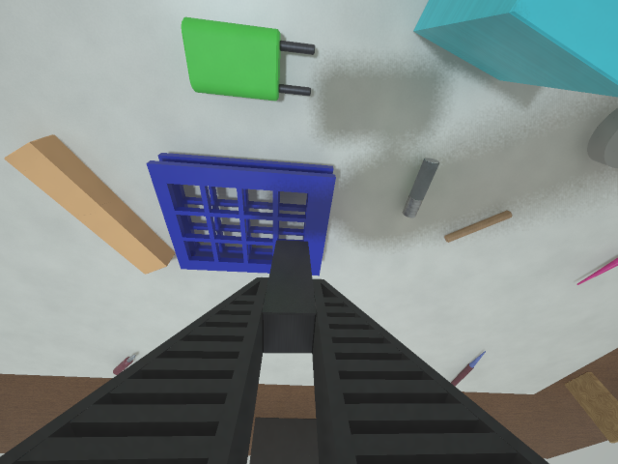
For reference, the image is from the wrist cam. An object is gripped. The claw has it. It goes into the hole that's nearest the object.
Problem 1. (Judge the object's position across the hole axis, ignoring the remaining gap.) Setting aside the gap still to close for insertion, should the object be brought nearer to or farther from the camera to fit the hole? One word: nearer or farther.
nearer
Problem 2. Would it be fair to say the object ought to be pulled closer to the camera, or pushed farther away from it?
pulled
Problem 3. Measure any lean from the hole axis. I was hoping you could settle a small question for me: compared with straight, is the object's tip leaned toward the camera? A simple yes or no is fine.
No
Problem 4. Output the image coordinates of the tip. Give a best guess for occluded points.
[291, 254]
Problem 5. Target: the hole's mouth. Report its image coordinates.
[292, 205]
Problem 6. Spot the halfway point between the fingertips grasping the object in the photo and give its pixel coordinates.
[290, 295]
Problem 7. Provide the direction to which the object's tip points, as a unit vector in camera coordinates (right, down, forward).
[-0.04, -0.37, 0.93]
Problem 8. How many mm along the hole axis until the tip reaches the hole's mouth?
45.4 mm
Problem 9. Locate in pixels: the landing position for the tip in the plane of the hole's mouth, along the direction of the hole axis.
[294, 208]
